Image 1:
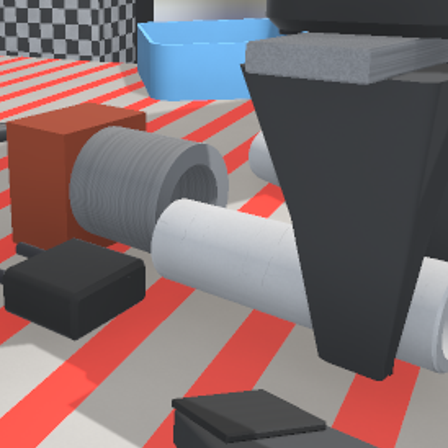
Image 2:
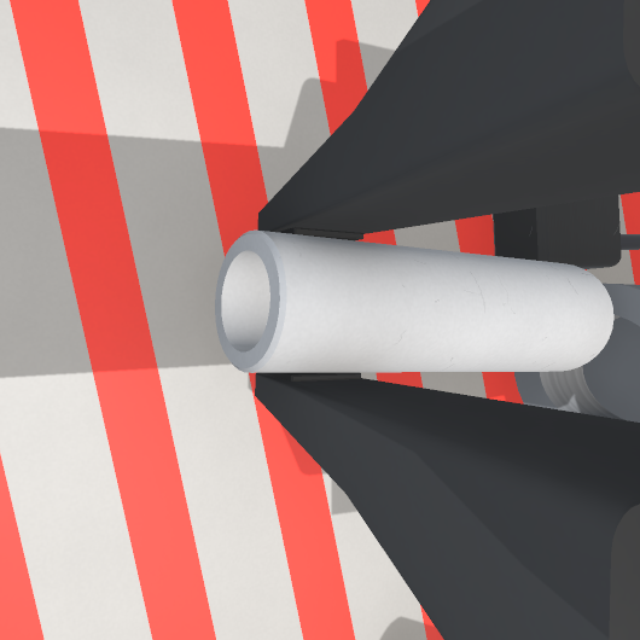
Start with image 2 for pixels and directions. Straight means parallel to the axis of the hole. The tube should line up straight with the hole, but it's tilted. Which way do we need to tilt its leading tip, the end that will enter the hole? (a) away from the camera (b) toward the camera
b
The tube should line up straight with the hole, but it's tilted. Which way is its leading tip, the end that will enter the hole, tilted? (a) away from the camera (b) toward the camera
a
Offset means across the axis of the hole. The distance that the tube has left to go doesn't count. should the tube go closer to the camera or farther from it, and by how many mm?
closer to the camera, 7.0 mm
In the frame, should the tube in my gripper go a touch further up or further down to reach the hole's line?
down
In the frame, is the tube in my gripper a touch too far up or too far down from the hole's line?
up
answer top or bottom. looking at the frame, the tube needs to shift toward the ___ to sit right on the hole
bottom
